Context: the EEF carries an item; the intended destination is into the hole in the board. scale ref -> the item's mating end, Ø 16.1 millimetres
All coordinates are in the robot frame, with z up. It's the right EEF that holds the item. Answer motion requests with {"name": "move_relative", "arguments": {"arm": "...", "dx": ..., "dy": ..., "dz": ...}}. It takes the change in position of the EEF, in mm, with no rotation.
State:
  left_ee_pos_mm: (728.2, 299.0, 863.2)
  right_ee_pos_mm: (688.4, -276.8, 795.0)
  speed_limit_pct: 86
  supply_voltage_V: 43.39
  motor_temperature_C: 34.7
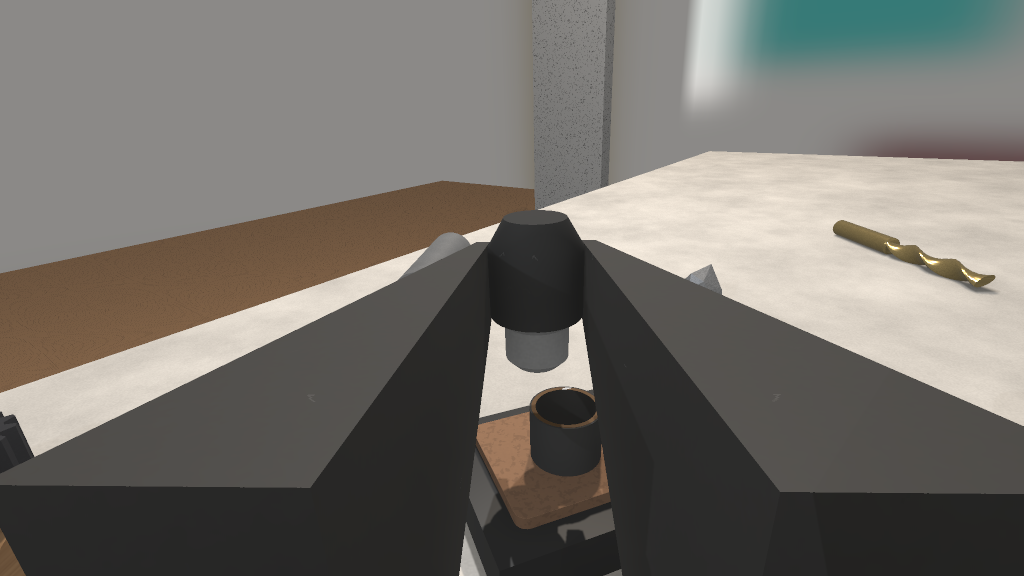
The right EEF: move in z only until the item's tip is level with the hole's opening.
{"name": "move_relative", "arguments": {"arm": "right", "dx": 0.0, "dy": 0.0, "dz": -13.8}}

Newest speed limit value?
86%
